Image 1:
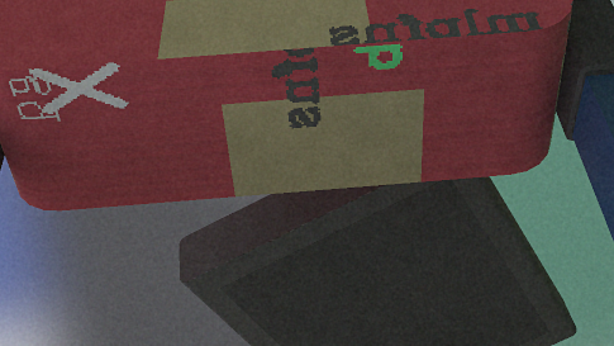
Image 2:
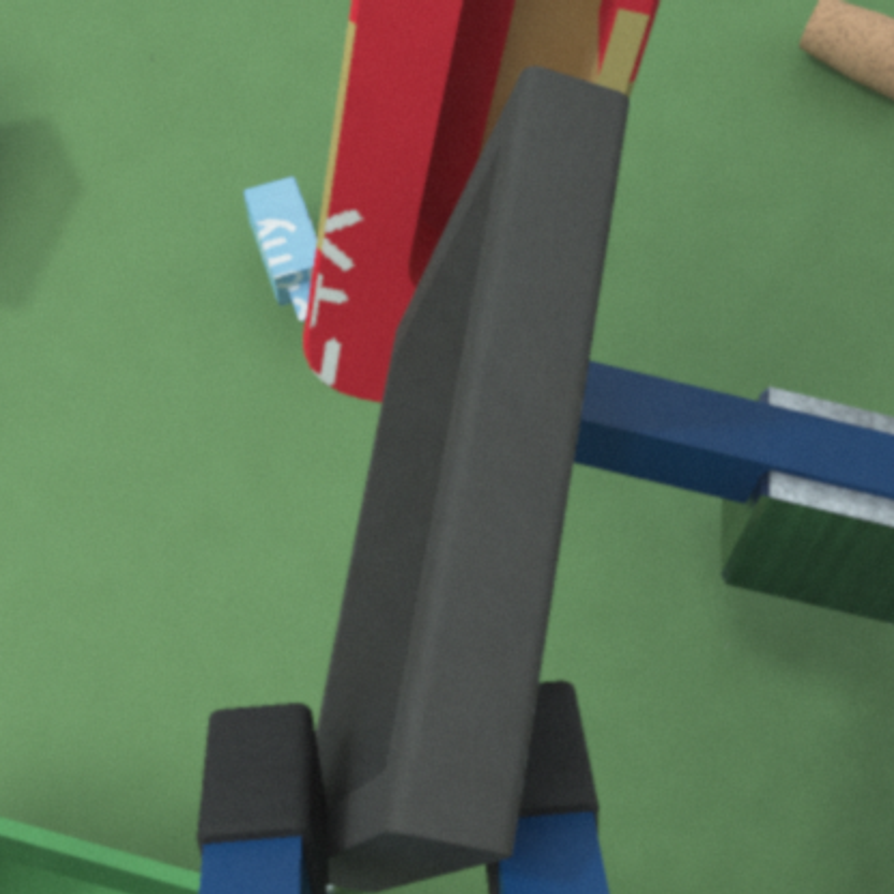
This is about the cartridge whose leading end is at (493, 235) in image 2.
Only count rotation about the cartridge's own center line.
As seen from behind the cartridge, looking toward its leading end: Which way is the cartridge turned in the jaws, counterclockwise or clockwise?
clockwise
